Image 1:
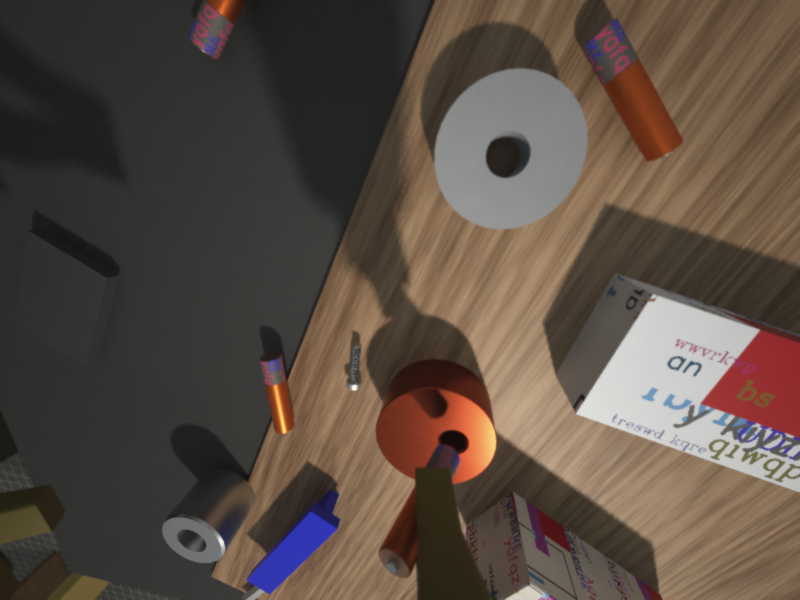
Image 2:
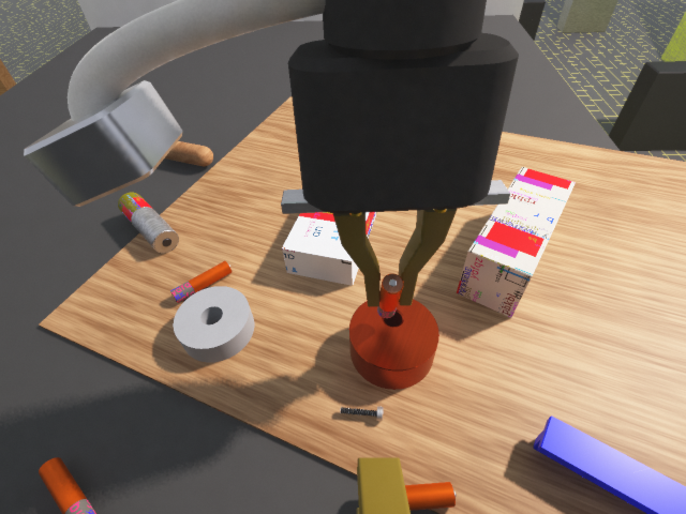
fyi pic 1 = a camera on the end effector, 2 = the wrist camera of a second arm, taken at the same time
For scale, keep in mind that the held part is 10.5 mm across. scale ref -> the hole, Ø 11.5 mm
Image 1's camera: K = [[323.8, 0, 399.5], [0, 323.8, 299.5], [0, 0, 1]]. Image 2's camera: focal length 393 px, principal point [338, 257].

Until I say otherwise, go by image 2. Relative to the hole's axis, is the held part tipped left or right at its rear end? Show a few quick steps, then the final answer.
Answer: Tip at [386, 309]
30 mm back along its center line: [390, 293]
If it were straight, that would be at [388, 276]
The difference has a component of 3.1 px right
At about 1.96 px/mm, that's 3.1 / 1.96 = 1.6 mm
Its rear end leans asin(1.6 / 30) = 3° that way, so its tip points left
So: right

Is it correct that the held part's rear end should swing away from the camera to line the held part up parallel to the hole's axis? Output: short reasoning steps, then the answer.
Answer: Tip at [386, 309]
30 mm back along its center line: [390, 293]
If it were straight, that would be at [388, 276]
The difference has a component of 14.6 px towards the camera
At about 1.51 px/mm, that's 14.6 / 1.51 = 9.7 mm
Its rear end leans asin(9.7 / 30) = 19° that way, so its tip points away from the camera
So: yes

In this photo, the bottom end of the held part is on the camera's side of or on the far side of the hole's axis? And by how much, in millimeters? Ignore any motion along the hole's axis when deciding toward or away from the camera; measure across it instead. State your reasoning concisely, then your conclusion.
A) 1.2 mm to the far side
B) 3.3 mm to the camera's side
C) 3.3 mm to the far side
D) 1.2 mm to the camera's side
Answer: Image 2: tip at [386, 309], hole at [392, 317]
Image 1: tip at [447, 455], hole at [453, 442]
Let g be the gap along the axis, d the offset away from image 2's camera, and s the offset to the right in image 2
s ≈ -4.3 mm
In image 2 it looks 4.1 mm out along the axis: 0.56 g + 0.83 d + 0.01 s = 4.1
In image 1 it looks -2.2 mm across the axis (right is positive): 0.97 d - 0.23 s = -2.2
Solving: g = 12.3 mm, d = -3.3 mm
So: B
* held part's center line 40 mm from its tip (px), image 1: [400, 550]
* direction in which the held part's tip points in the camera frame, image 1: [0.47, -0.29, 0.84]
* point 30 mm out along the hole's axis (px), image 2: [396, 286]
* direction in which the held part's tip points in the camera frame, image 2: [0.04, 0.40, 0.91]
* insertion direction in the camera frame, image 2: [0.04, 0.68, 0.73]
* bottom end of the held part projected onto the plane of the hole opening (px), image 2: [385, 321]
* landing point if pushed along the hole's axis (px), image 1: [447, 433]

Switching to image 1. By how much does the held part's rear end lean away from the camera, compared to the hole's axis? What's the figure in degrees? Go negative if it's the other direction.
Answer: -1
